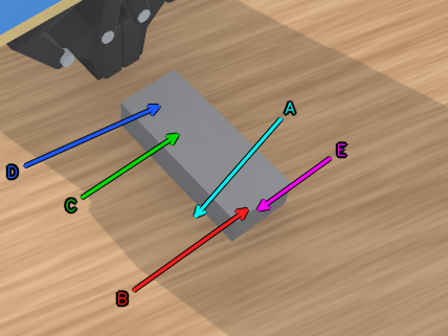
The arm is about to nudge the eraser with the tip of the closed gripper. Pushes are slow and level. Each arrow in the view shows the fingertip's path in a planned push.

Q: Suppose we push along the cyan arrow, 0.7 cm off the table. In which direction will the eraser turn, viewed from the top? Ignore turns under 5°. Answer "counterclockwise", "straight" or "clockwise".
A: clockwise
